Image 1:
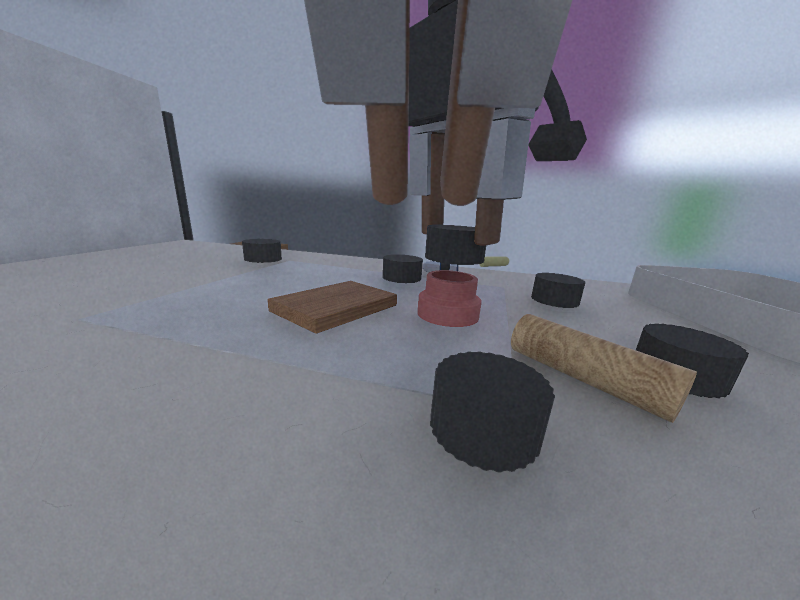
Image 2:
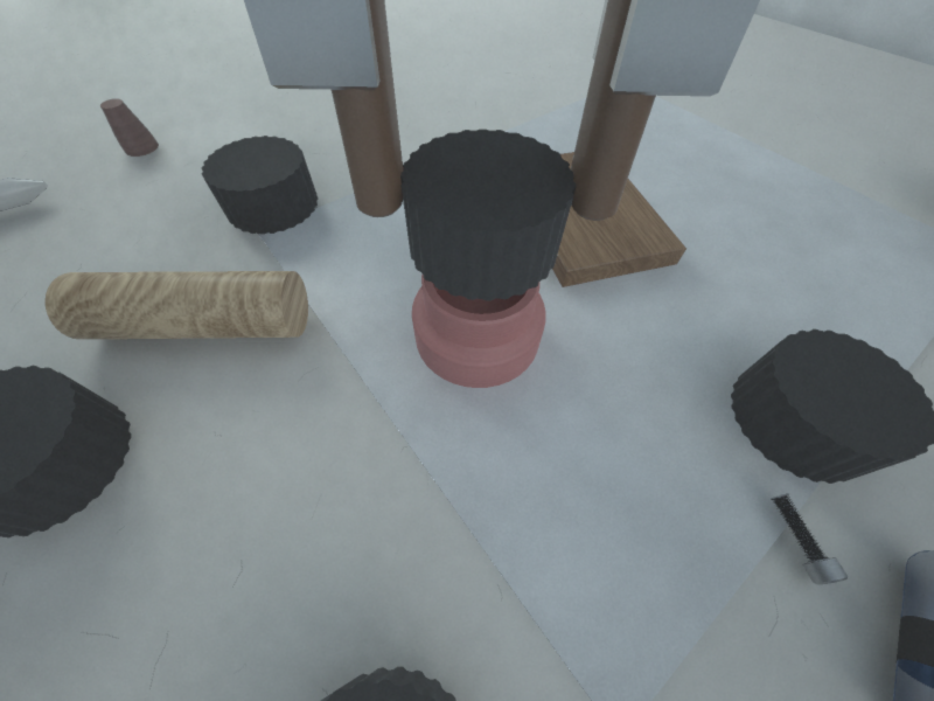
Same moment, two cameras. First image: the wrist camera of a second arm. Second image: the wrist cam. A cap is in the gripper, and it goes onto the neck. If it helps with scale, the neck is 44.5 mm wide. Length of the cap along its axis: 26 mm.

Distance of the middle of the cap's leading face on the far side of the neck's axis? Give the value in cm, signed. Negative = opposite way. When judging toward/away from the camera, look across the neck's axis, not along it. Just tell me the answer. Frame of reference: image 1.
0.01
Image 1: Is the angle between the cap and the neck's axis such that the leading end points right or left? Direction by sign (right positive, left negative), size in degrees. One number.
0
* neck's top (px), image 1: [452, 275]
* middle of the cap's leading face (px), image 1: [454, 258]
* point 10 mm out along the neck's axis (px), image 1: [453, 264]
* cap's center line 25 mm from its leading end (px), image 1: [457, 228]
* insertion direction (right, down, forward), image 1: [-0.06, 0.94, 0.34]
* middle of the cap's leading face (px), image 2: [483, 245]
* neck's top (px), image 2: [481, 275]
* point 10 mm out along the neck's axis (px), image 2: [482, 255]
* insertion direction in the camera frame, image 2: [-0.01, 0.55, 0.83]
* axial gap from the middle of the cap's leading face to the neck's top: 1.48 cm
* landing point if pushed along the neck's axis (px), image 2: [481, 275]
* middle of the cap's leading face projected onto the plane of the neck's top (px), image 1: [452, 275]
